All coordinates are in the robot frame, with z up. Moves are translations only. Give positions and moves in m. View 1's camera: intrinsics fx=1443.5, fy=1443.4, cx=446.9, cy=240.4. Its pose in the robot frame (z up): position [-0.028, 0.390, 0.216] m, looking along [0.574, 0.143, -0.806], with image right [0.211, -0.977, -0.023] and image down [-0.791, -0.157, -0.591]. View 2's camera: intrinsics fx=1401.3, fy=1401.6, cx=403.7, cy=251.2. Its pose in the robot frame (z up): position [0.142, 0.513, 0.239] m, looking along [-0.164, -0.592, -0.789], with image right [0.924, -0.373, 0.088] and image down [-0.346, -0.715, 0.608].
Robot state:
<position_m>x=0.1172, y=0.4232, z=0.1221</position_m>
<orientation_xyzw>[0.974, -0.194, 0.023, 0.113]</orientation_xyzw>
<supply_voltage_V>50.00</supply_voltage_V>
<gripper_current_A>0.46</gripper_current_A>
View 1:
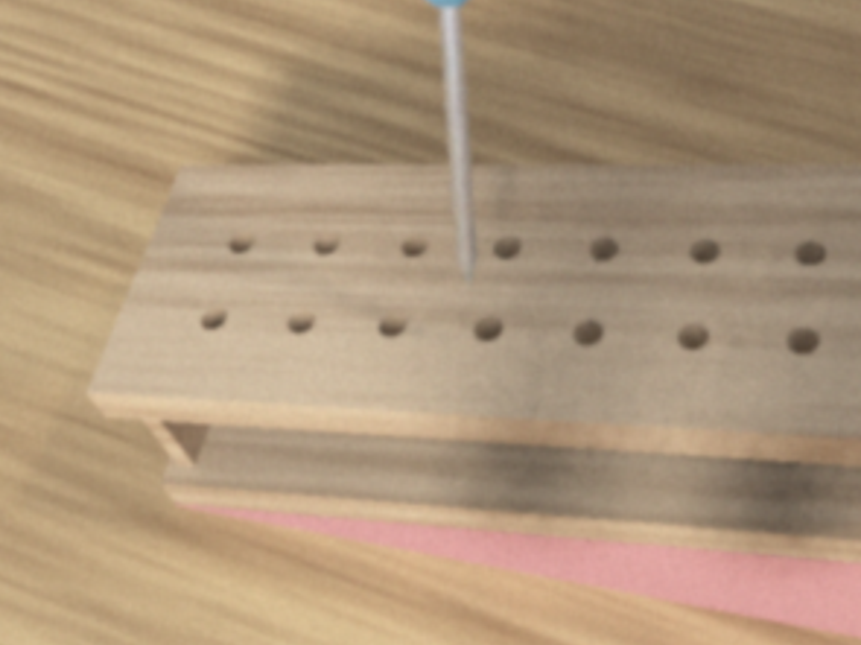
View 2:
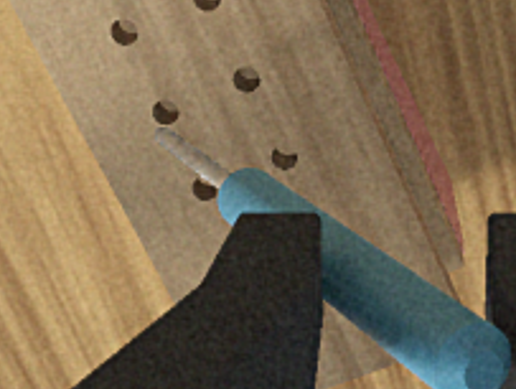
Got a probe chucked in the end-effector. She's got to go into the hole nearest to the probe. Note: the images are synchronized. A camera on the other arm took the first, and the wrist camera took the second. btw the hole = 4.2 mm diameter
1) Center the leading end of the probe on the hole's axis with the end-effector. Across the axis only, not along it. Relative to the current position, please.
x=-0.0003, y=-0.0005, z=0.0001
